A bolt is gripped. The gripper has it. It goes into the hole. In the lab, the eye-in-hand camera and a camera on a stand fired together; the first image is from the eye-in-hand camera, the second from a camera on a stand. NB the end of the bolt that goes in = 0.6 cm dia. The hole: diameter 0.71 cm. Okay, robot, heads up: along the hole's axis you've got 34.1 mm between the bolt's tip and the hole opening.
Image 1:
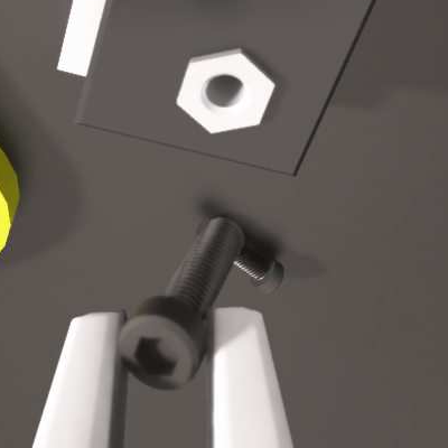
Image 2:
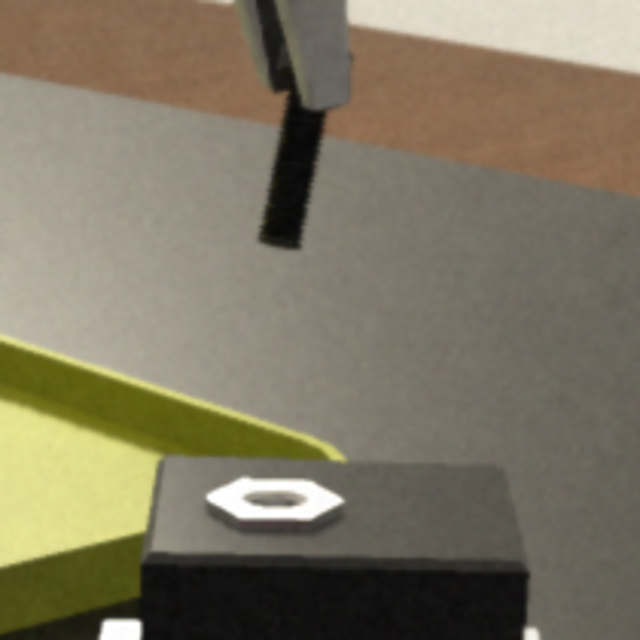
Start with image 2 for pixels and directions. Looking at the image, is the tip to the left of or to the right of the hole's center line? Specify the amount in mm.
1 mm left
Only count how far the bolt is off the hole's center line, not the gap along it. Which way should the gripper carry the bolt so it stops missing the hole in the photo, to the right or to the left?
It should carry it to the right.
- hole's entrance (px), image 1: (225, 94)
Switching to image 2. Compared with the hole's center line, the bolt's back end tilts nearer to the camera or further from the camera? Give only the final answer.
further
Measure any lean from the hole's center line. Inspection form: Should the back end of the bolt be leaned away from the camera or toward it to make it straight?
The back end should be leaned 20° toward the camera.
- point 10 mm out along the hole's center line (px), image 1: (226, 128)
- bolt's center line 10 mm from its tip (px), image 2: (294, 170)
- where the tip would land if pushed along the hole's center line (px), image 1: (222, 98)
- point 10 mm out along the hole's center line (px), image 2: (278, 425)
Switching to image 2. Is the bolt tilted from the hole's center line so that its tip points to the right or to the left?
left
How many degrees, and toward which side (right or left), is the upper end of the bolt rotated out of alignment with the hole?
8° to the right
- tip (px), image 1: (224, 235)
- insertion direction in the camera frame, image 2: [-0.09, 0.98, 0.20]
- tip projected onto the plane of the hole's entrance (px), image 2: (267, 497)
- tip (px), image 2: (278, 245)
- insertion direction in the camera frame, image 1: [0.01, -0.50, 0.87]
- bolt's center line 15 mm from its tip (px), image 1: (190, 295)
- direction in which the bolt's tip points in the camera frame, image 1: [0.30, -0.25, 0.92]
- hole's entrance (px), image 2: (275, 498)
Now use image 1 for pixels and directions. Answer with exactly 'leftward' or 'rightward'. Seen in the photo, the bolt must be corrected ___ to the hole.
rightward
